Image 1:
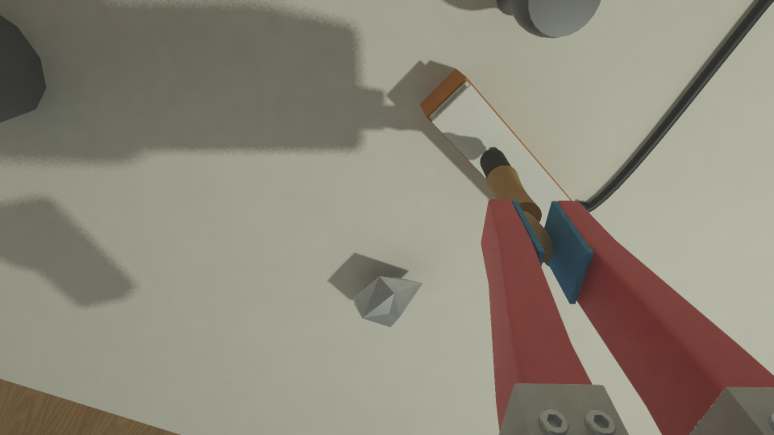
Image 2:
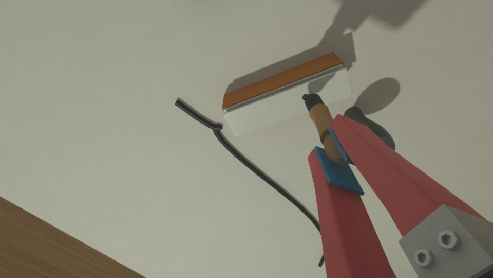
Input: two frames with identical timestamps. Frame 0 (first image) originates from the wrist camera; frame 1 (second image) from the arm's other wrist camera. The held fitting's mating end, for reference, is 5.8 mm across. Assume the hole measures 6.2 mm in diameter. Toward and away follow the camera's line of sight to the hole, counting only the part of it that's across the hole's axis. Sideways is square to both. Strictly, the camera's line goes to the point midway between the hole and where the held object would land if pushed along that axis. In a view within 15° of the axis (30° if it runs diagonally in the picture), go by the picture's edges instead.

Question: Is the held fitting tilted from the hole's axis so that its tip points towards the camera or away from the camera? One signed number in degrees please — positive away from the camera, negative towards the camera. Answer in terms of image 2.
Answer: 4
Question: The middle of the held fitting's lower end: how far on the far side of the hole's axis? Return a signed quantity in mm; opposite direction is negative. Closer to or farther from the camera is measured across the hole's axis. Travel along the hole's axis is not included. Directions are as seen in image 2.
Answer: -1.3
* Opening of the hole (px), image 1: (492, 152)
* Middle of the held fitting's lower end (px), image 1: (488, 154)
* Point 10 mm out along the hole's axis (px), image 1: (497, 159)
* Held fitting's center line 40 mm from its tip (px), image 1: (507, 189)
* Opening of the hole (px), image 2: (306, 97)
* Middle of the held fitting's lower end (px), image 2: (310, 96)
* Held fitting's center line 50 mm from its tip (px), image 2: (325, 125)
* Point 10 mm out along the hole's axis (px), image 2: (308, 102)
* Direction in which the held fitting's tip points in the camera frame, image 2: [0.00, -0.54, 0.84]
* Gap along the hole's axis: 5.3 mm
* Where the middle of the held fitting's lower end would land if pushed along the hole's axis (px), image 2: (309, 94)
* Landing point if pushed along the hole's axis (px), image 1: (486, 150)
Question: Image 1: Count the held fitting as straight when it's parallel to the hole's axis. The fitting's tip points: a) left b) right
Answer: b
